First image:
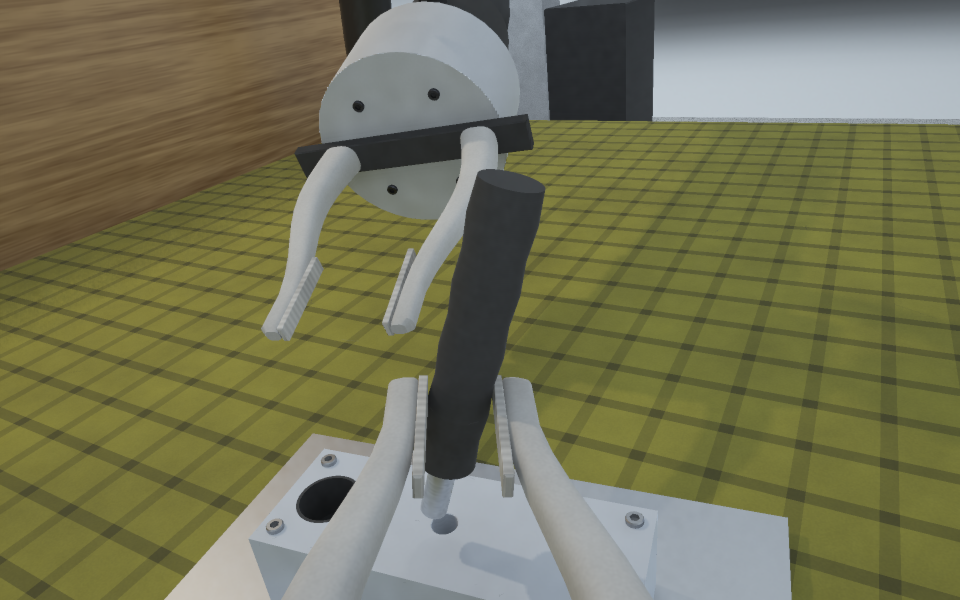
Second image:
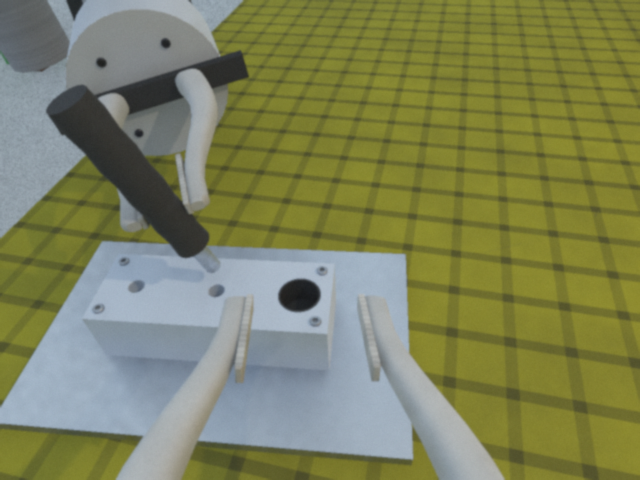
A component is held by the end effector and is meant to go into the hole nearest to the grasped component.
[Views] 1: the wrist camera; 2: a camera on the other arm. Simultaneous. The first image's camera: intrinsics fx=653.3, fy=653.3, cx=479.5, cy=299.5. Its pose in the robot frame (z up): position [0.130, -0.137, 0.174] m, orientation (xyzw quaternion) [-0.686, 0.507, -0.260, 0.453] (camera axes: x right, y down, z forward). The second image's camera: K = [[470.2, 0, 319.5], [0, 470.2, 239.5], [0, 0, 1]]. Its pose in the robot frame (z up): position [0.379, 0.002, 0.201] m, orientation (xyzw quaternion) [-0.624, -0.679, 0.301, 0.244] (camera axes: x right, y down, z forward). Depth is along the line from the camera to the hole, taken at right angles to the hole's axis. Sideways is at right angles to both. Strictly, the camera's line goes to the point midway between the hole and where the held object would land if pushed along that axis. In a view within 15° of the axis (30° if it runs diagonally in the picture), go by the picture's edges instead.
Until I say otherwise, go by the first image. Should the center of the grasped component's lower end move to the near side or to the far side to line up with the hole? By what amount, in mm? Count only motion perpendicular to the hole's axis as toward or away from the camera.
far side, 5 mm
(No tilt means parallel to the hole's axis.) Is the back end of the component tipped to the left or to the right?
right
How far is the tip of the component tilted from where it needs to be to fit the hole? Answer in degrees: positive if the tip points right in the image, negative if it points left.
-18°
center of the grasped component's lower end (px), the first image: (433, 509)
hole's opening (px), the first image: (444, 523)
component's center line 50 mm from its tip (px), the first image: (470, 352)
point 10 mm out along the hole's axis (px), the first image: (440, 497)
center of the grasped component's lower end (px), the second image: (213, 266)
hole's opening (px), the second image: (216, 290)
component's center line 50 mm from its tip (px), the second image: (147, 191)
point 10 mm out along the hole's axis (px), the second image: (211, 276)
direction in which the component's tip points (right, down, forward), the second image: [0.33, 0.61, 0.72]
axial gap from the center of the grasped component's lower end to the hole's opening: 11 mm
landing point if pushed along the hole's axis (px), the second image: (218, 282)
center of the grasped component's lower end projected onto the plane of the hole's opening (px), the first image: (438, 537)
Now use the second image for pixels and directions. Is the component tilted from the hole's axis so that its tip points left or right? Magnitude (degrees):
right, 18°
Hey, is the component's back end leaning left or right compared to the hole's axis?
left
